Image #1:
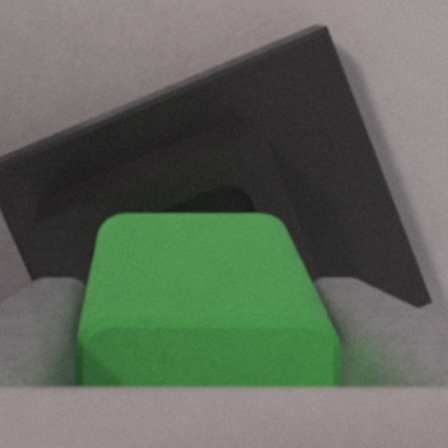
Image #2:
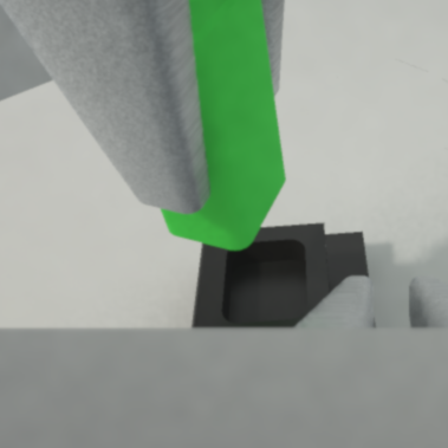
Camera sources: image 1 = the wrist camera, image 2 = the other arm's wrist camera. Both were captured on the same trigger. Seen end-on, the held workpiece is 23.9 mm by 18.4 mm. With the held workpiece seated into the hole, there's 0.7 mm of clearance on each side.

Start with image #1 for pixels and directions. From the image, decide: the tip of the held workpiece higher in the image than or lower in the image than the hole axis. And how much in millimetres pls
Higher, 4 mm
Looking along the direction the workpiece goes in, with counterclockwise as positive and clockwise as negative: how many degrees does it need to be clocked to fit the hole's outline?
22.4°
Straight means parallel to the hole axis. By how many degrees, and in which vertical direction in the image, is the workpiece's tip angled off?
1.6° up
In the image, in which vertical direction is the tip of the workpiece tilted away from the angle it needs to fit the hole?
Up
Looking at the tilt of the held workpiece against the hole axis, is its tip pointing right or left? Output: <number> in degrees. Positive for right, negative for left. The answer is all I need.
3.5
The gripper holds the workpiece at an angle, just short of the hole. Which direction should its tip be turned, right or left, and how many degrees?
Left, 3.5 degrees
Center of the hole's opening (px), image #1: (187, 271)
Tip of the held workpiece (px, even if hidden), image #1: (192, 283)
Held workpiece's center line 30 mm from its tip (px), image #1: (201, 358)
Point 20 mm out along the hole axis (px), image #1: (200, 304)
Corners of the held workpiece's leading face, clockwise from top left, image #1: (103, 218), (281, 218), (279, 347), (105, 347)
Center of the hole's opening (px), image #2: (265, 278)
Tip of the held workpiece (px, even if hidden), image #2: (229, 203)
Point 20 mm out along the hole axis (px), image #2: (253, 219)
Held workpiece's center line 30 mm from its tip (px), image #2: (199, 84)
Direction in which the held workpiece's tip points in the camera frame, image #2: [-0.01, 0.63, 0.77]
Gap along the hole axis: 25 mm
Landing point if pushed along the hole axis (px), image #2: (247, 279)
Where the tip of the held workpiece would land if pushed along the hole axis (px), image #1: (177, 244)
